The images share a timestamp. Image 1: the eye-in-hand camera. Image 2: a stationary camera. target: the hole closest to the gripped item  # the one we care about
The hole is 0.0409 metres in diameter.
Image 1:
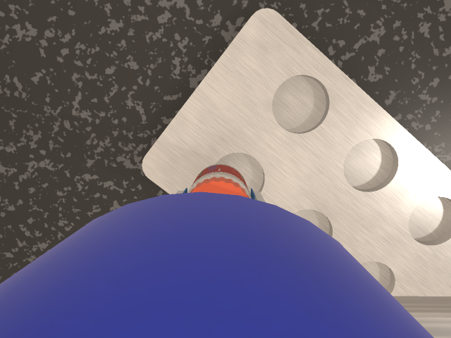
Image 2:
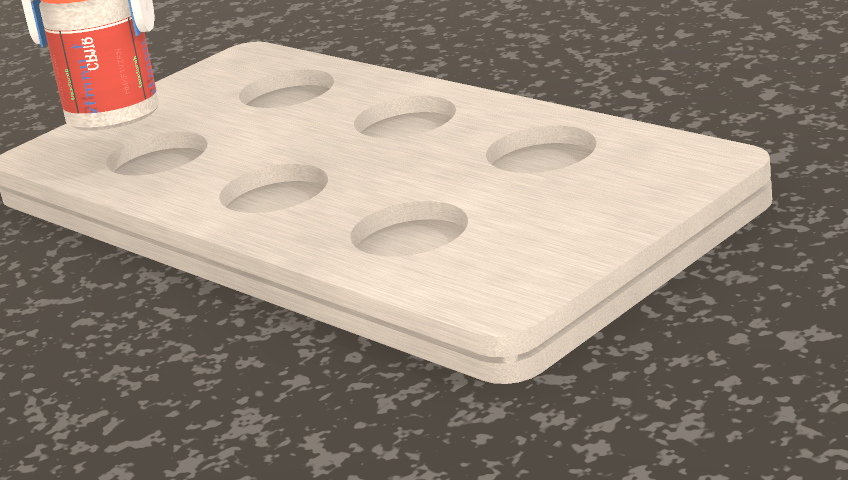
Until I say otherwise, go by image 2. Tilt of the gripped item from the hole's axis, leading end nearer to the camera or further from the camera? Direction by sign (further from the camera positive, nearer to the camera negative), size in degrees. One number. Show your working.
If it were straight, the gripped item would be seen about 70° from end-on
It's seen about 75° from end-on
Its back end leans 75 - 70 = 5° further from the camera, so its leading end points nearer to the camera
Answer: -5
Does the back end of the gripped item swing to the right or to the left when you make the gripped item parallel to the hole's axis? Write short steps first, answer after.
Leading end at (113, 116)
30 mm back along its center line: (97, 42)
If it were straight, that would be at (95, 45)
The difference has a component of 2.2 px to the right
At about 2.63 px/mm, that's 2.2 / 2.63 = 0.8 mm
Its back end leans asin(0.8 / 30) = 2° that way, so its leading end points to the left
Answer: Left
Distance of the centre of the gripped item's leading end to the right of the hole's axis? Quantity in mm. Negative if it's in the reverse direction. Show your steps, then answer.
Leading end at (113, 116), hole at (156, 153)
Gap along the axis ≈ 18.4 mm
Pushed straight in, it lands at (124, 159)
Its miss has a component of 33.1 px to the left
Scale that way ≈ 2.55 px/mm
Offset = 33.1 / 2.55 = 13.0 mm
Answer: -13.0
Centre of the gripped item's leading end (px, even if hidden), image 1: (220, 189)
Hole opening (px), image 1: (237, 179)
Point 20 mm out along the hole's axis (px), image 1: (238, 186)
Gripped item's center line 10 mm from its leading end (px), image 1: (219, 192)
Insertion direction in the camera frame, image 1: [0.00, -0.22, 0.97]
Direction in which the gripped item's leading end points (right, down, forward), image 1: [0.00, -0.14, 0.99]
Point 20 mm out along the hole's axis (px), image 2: (145, 106)
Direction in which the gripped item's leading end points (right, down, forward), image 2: [0.14, 0.92, 0.36]
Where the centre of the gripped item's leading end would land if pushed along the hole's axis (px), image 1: (220, 182)
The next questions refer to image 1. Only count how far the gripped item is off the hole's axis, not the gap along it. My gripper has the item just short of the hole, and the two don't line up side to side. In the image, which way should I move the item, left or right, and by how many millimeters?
Right, 13.0 mm
